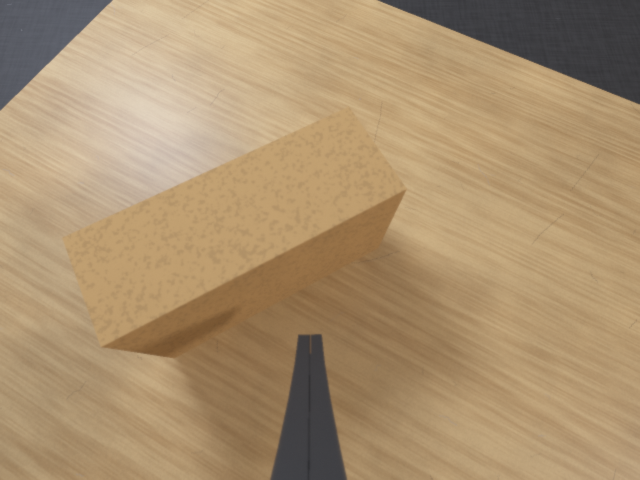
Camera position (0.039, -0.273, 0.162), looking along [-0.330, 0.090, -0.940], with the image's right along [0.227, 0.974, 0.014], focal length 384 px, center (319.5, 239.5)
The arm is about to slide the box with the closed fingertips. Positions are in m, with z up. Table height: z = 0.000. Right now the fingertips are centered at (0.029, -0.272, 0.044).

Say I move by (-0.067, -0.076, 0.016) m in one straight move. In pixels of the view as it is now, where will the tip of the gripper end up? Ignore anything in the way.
(10, 171)

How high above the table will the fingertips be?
0.061 m

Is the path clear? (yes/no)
no

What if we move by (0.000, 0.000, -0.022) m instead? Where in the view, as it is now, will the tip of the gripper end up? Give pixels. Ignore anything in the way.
(310, 349)
